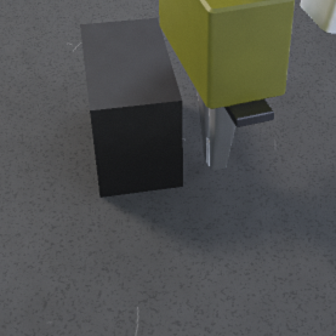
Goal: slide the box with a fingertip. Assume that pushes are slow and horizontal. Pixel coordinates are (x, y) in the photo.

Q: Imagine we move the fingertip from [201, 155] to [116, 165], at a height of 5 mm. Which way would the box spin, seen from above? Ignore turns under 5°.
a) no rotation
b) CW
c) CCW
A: b

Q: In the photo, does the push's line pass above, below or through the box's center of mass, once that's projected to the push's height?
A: Below it

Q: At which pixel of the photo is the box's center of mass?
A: [130, 103]

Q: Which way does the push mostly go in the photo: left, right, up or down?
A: left
